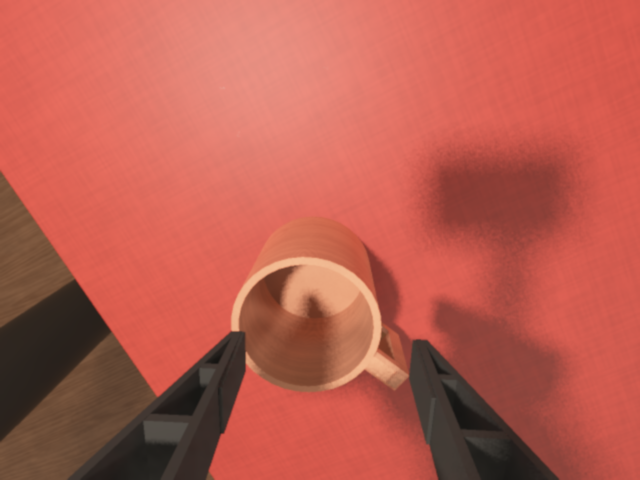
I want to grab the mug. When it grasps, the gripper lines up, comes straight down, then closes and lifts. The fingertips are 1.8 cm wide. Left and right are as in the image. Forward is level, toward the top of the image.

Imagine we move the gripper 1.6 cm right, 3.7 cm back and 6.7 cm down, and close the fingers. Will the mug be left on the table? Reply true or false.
true
